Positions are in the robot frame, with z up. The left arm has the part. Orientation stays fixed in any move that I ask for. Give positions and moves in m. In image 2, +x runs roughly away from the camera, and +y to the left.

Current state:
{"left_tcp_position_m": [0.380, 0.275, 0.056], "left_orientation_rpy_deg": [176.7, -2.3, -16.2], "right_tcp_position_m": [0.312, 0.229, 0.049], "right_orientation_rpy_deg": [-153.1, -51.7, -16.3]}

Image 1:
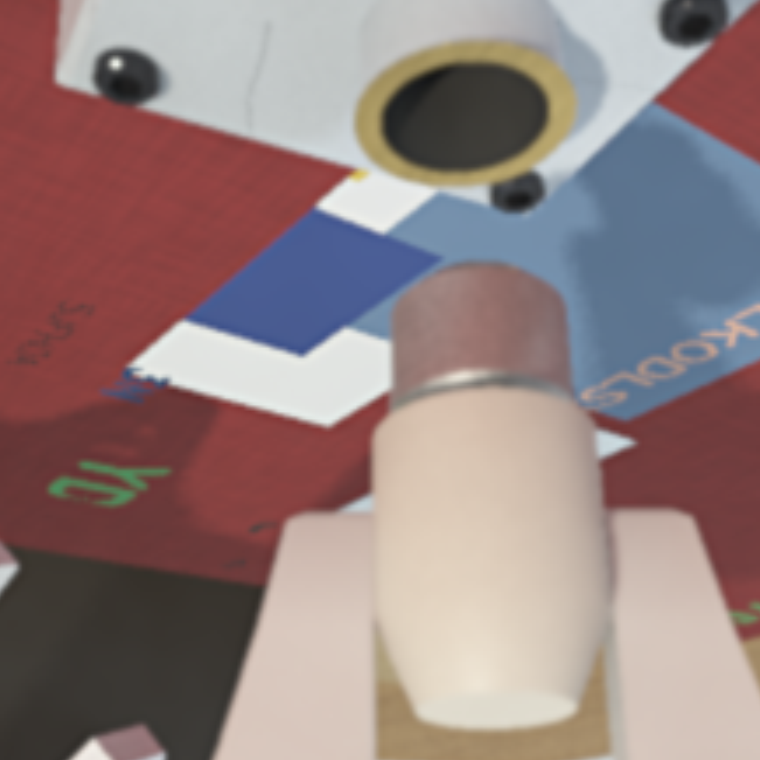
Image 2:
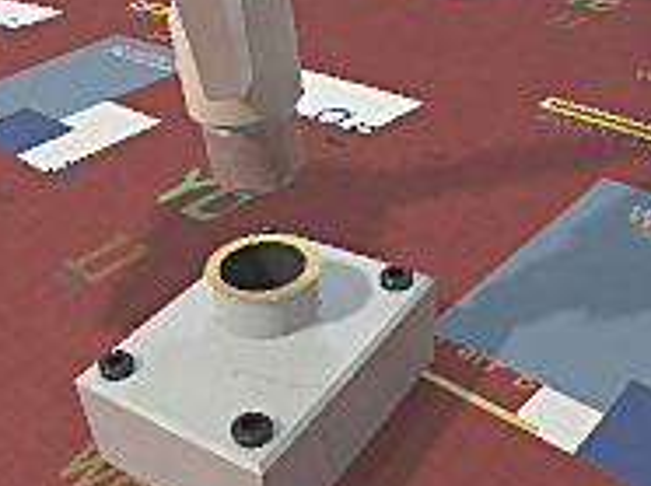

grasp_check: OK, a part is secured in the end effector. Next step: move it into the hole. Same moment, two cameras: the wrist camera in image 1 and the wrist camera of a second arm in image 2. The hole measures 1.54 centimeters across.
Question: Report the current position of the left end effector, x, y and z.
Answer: [0.380, 0.275, 0.056]

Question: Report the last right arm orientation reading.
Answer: [-153.1, -51.7, -16.3]
